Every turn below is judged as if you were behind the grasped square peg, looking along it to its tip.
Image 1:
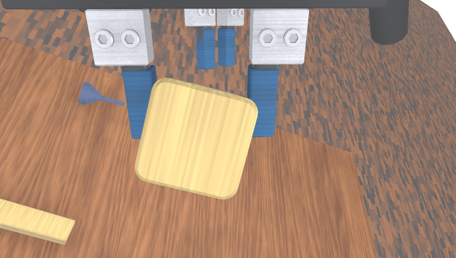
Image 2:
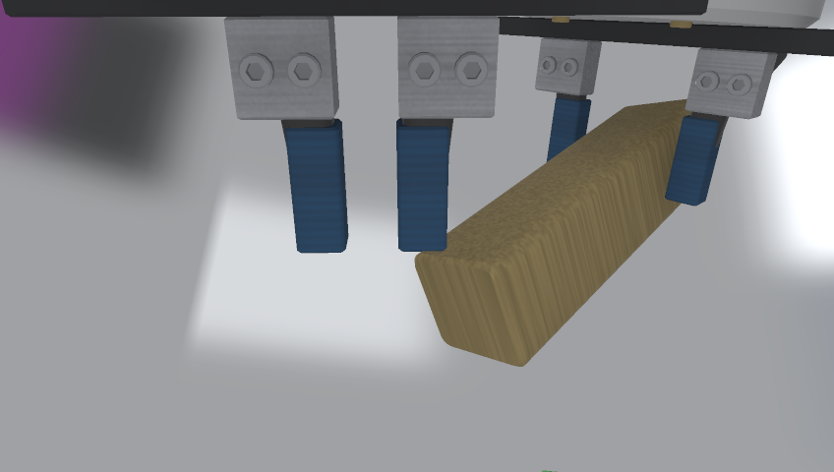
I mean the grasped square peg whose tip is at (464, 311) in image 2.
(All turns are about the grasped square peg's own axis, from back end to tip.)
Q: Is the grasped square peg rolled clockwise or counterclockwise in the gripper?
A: clockwise
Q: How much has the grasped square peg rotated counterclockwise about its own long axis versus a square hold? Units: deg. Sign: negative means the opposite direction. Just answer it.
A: -15
